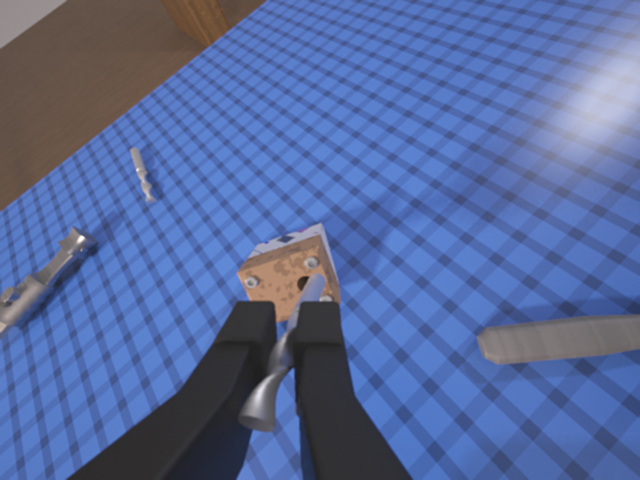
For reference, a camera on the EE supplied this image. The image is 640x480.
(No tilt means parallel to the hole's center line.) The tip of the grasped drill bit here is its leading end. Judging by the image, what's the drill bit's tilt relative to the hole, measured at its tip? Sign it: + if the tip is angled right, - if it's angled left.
8°

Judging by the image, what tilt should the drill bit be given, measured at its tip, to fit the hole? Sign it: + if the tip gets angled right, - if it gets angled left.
-8°

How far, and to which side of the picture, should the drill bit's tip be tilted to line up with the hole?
8° to the left

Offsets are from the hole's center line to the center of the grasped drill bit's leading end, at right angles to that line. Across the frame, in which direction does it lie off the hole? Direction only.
right

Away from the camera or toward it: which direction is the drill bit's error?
Toward the camera.

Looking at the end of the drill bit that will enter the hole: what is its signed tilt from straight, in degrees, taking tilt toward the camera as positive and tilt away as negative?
-2°

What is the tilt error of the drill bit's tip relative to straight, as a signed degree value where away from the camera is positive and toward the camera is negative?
+2°

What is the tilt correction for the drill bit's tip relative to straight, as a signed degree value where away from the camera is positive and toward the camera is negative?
-2°
